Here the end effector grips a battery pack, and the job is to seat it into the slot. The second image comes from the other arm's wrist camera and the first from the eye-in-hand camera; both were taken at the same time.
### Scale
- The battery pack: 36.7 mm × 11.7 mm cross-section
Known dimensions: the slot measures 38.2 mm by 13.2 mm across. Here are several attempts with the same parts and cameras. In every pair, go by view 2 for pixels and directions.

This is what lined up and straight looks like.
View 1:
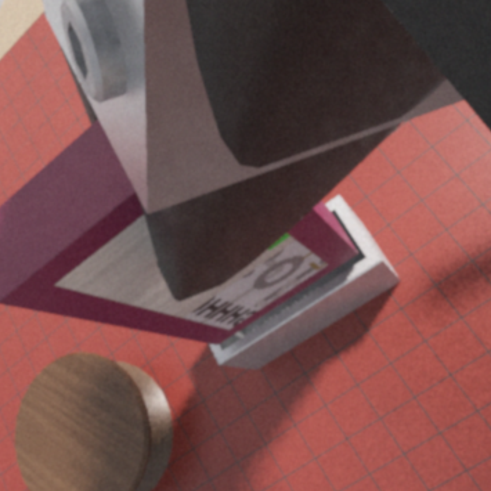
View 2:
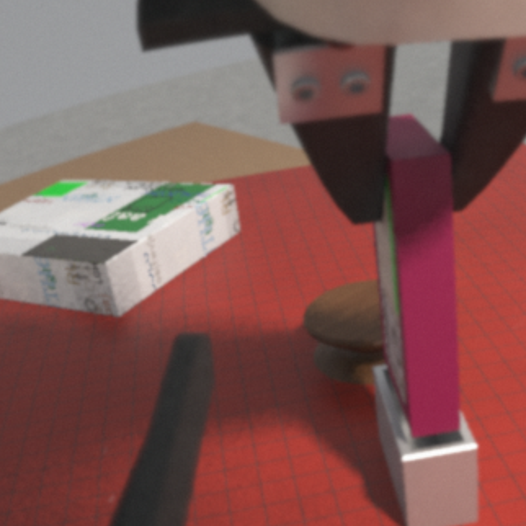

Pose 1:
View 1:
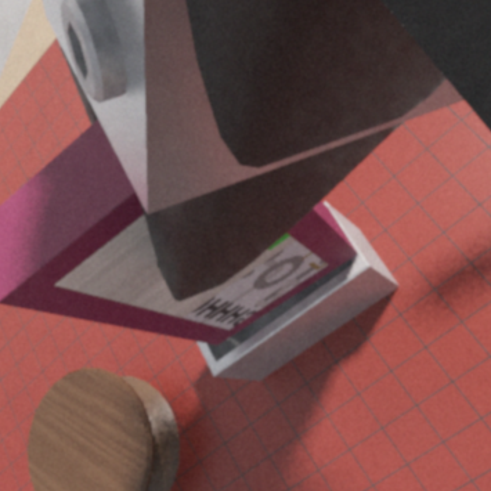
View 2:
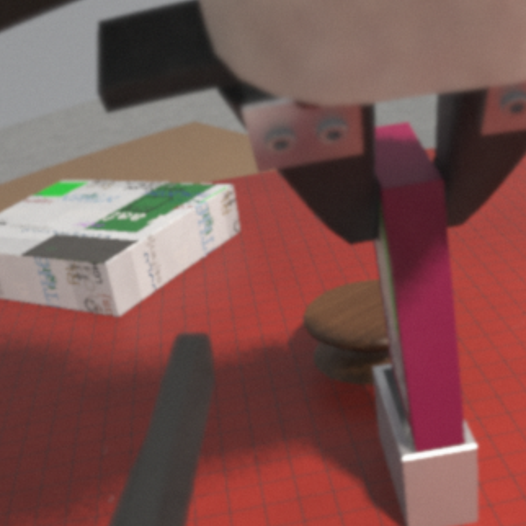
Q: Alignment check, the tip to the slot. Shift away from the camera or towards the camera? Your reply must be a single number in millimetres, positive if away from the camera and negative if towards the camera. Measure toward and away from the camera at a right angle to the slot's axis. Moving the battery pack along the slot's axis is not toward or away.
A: 2.7
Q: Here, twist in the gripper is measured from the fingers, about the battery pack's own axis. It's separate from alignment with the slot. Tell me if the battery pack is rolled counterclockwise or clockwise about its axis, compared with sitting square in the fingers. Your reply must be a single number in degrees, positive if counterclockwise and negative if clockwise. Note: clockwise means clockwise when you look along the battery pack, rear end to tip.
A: 0
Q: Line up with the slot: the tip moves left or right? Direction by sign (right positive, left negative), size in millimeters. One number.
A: -1.4
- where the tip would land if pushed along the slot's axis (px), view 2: [426, 408]
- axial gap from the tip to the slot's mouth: 1.7 mm

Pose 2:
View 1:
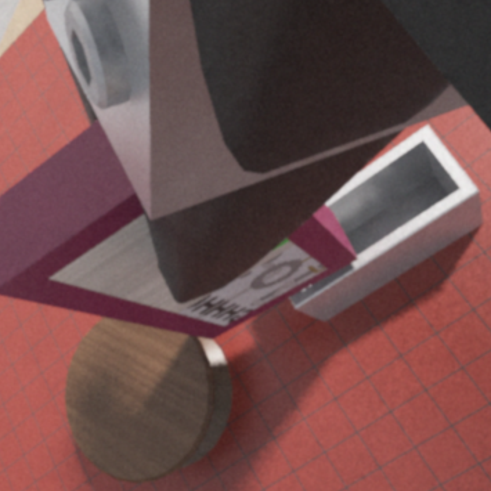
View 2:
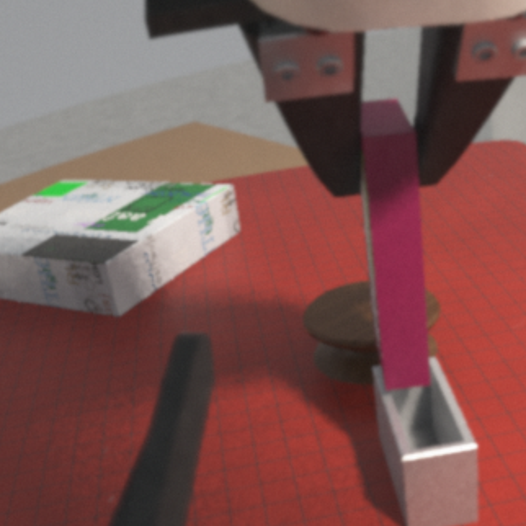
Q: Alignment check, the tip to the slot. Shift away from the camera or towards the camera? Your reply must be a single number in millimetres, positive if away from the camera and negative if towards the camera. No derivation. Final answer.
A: -21.8
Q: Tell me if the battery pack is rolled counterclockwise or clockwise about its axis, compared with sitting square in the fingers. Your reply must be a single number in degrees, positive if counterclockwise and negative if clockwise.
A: -4
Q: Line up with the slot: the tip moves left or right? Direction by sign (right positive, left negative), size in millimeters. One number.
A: 4.5
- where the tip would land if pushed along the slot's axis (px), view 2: [400, 360]
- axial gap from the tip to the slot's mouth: 2.4 mm
